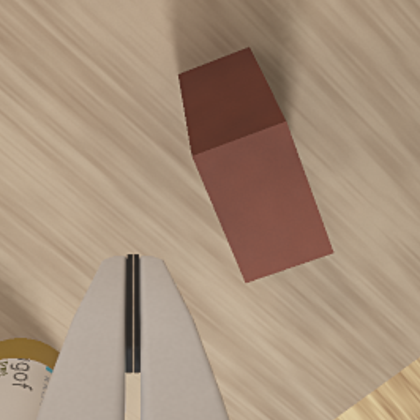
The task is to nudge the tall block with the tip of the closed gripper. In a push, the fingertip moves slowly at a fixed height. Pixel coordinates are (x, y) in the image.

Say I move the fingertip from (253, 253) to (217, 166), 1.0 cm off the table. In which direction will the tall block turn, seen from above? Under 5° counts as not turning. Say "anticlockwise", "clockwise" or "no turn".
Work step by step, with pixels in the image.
In the image, it goes mostly up.
The center of mass is at (247, 154). Projected to the push's height, it's at (237, 123).
The push's line passes left of the center of mass.
Pushing up, left of the center of mass, turns it clockwise.
Answer: clockwise
